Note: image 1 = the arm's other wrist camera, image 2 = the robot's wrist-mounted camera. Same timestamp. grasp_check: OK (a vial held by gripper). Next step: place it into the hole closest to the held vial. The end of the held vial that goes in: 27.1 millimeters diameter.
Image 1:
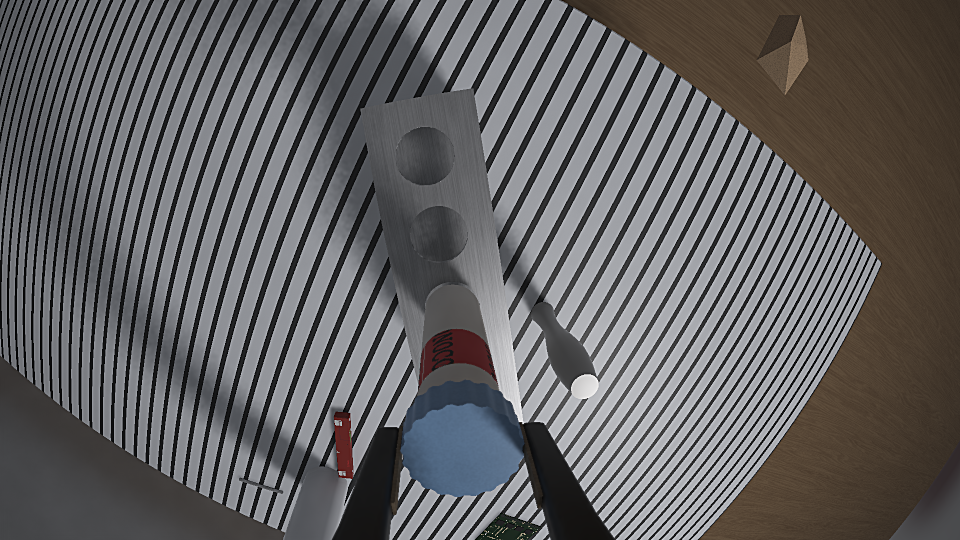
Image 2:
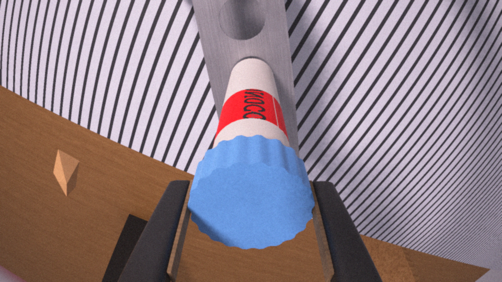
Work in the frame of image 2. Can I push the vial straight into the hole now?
Yes. It's lined up and straight, so guide it straight in.
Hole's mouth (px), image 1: (452, 308)
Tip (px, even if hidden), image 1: (452, 310)
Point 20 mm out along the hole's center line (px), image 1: (453, 323)
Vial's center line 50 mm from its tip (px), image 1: (455, 355)
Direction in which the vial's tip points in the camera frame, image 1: [-0.07, -0.27, 0.96]
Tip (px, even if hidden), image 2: (251, 78)
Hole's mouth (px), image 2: (251, 77)
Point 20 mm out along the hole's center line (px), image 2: (251, 87)
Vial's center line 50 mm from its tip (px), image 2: (251, 112)
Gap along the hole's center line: 2.8 mm
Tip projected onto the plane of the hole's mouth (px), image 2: (251, 77)
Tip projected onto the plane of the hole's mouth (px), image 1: (452, 308)
